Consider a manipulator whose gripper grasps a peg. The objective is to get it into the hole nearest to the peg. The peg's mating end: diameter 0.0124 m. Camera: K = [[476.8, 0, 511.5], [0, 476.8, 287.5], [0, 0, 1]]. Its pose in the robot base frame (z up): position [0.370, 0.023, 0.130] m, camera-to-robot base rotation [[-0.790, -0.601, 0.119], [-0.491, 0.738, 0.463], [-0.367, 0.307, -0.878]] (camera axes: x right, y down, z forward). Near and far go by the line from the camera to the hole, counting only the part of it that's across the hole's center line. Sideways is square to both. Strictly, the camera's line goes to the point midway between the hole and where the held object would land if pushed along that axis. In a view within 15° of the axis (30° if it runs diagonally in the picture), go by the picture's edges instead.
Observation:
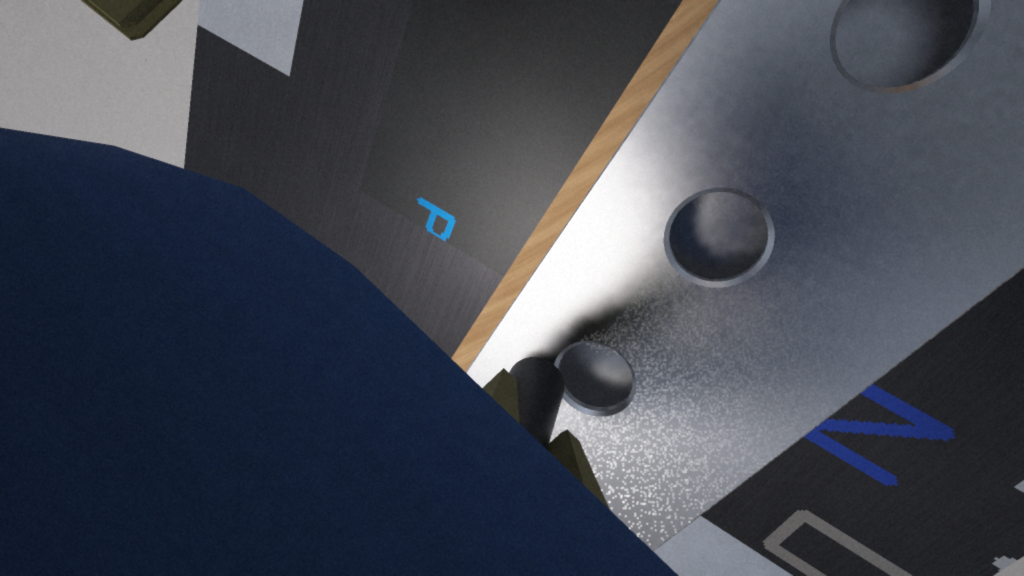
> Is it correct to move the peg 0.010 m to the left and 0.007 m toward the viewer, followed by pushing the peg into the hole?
No. That move goes the wrong way. Tilt the peg's rear end 6 deg to the left and 4 deg away from the viewer, pivoting on its tip. Shift the peg 0.010 m to the right and 0.007 m toward the viewer. Then push it straight in.
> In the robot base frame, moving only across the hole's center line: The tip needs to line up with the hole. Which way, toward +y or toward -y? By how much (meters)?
-y, 0.009 m
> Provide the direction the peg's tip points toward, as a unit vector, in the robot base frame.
[0.09, 0.09, -0.99]
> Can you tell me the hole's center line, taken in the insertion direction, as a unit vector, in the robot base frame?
[0.00, 0.00, -1.00]
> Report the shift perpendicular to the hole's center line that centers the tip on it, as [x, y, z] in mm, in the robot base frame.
[-8.8, -8.6, 0.0]
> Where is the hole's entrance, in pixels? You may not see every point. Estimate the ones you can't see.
(593, 379)
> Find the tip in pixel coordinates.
(536, 381)
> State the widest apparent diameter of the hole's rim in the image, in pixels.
78 px
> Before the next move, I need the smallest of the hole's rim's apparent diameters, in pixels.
65 px
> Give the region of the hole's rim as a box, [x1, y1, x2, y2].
[556, 344, 632, 412]
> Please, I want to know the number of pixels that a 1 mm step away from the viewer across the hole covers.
4.1
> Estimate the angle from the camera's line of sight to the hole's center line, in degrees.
31 deg
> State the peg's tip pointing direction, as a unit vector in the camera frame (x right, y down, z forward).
[0.25, -0.30, 0.92]
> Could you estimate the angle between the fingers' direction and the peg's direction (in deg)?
16 deg
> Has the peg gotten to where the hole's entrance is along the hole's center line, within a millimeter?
Yes
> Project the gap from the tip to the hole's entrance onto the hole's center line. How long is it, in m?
0.001 m
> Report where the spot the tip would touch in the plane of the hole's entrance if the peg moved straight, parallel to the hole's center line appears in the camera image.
(537, 379)
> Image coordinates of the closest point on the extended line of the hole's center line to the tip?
(592, 381)
